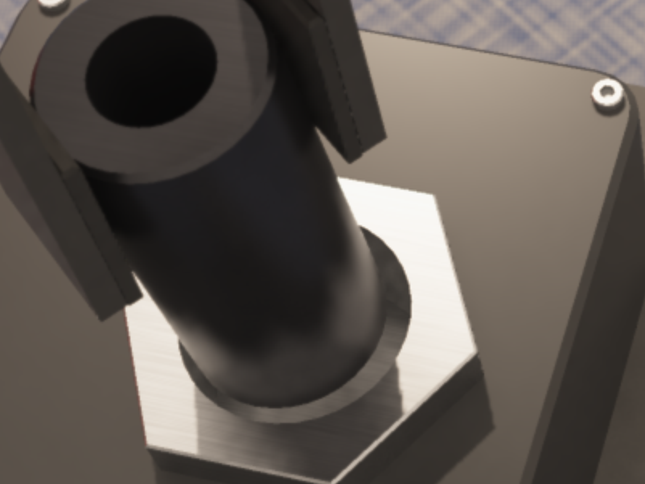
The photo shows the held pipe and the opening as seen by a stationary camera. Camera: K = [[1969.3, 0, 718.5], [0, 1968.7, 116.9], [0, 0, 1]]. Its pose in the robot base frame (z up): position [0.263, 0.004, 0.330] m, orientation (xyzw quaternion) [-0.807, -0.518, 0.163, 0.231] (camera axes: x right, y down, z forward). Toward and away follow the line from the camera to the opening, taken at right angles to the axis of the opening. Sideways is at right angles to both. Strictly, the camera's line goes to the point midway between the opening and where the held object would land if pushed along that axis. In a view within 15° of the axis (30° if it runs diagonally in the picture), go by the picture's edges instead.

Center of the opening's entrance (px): (295, 315)
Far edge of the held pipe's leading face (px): (253, 238)
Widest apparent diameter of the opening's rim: 240 px
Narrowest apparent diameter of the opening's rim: 201 px
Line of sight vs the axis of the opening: 30°
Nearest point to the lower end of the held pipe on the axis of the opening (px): (292, 309)
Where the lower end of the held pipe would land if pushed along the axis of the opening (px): (290, 321)
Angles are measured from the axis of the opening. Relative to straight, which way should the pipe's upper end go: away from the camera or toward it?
Its upper end should go away from the camera.
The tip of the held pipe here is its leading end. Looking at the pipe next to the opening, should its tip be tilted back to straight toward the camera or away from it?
Its tip should be tilted back toward the camera.
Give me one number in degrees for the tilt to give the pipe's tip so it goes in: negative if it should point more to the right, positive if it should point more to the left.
+2°
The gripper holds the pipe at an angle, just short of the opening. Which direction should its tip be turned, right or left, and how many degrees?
Left, 2 degrees
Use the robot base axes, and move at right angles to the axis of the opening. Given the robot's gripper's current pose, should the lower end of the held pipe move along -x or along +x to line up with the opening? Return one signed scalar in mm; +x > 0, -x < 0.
-0.7
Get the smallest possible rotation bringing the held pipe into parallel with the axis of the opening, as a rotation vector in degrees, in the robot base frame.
[-2, -2, 0]
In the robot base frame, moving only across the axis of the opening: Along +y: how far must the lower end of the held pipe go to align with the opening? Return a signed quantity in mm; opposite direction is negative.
+0.8
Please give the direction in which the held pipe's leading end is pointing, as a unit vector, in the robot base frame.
[-0.03, 0.04, -1.00]
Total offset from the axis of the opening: 1.1 mm
